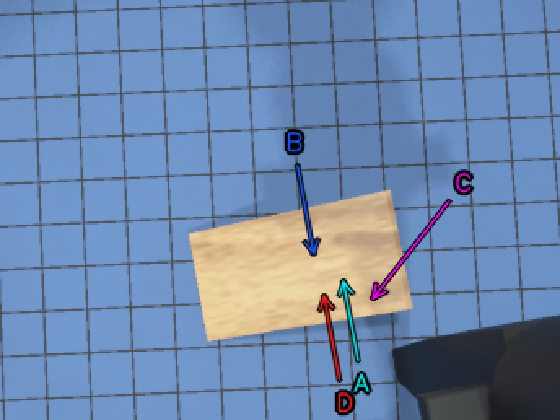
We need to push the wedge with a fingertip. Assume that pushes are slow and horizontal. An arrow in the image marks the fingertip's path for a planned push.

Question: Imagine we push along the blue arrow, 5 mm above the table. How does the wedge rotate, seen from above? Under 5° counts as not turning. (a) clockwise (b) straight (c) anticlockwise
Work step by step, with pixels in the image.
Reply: The push goes from (297, 165) to (313, 253).
In the image, it goes mostly down.
The center of mass is at (317, 265).
The push's line passes through the center of mass.
Pushing down, through the center of mass, slides it with almost no turn.
Answer: b
